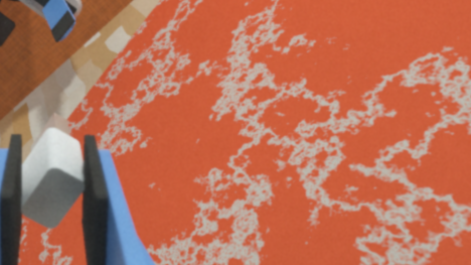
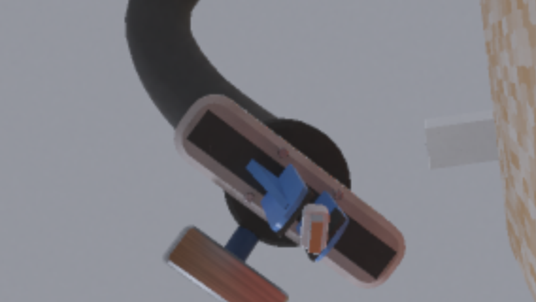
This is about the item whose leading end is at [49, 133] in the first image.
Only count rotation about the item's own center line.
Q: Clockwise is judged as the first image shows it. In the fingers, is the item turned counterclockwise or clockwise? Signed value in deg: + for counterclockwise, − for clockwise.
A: -31.6
